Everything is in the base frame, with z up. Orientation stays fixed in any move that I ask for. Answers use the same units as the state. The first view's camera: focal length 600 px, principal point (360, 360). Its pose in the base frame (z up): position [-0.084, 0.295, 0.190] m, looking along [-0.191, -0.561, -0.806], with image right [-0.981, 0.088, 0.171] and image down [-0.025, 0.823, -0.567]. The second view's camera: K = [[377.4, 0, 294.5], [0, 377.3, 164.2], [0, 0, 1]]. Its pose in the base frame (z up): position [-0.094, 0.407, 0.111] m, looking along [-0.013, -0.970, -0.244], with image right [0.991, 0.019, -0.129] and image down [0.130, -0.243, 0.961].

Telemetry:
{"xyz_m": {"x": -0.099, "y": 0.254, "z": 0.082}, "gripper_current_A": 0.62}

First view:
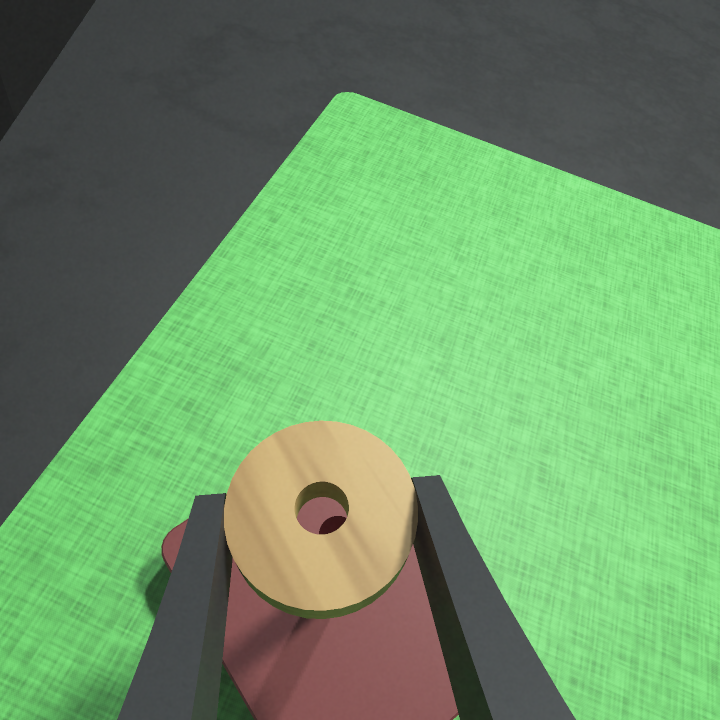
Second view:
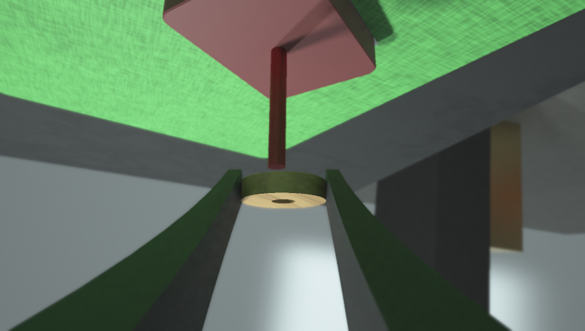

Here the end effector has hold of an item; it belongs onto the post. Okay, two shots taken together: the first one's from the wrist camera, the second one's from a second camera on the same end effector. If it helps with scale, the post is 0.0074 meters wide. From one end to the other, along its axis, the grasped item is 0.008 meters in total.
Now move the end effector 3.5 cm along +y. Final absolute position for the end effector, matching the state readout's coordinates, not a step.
{"x": -0.099, "y": 0.289, "z": 0.082}

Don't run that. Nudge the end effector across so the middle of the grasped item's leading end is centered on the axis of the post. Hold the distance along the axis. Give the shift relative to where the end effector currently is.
{"x": -0.003, "y": 0.001, "z": 0.000}
